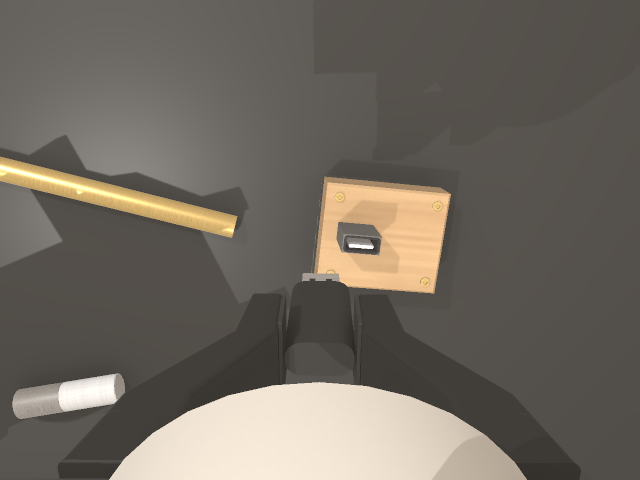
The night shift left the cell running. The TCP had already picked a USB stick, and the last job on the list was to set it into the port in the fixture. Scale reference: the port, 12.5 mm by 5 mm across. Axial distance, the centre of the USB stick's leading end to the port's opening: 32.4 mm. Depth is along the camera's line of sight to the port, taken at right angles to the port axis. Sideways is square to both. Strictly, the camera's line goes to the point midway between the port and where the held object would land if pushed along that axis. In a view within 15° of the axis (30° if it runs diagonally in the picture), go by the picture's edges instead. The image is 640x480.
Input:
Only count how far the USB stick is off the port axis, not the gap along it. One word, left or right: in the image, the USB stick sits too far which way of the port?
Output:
left

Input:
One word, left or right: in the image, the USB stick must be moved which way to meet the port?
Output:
right

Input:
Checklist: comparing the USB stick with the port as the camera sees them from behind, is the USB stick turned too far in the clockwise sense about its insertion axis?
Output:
No

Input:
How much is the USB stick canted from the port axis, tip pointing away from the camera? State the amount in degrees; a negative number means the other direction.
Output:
-2

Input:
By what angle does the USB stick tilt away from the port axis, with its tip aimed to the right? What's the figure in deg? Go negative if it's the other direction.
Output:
6

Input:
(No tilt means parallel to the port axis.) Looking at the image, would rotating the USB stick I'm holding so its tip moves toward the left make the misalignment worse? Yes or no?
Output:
No
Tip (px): (320,279)
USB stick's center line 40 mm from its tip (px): (319,339)
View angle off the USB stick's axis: 23°
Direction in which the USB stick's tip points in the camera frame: [0.01, -0.33, 0.94]
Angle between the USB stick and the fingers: 0°
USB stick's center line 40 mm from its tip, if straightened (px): (332,329)
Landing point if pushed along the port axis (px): (314,252)
